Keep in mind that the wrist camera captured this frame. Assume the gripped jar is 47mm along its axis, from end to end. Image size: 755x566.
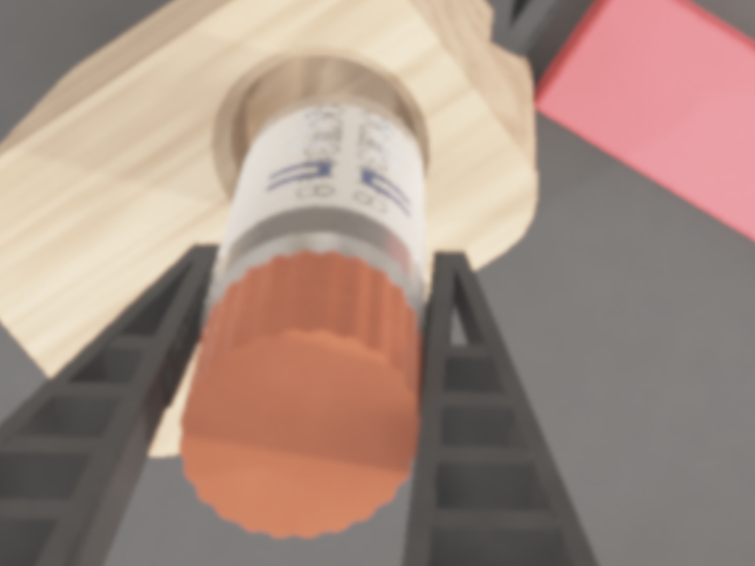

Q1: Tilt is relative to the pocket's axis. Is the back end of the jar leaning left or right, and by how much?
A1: Right, 5.0°

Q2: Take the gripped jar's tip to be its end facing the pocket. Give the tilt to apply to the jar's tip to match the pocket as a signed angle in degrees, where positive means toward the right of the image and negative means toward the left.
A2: +5.0°

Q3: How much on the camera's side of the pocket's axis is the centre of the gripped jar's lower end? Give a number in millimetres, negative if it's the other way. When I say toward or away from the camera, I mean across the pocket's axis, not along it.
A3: -0.3

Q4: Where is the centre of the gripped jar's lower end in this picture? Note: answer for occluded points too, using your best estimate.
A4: [335, 167]

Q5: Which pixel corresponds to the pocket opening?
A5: [321, 148]

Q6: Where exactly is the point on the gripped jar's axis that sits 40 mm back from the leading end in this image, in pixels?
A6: [307, 382]

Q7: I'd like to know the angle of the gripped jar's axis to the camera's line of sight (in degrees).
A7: 28.0°

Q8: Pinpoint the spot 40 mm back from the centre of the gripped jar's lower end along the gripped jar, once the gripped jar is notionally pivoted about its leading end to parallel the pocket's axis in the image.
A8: [269, 375]

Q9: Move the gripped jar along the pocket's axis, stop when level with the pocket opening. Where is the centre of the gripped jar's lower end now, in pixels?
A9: [338, 156]
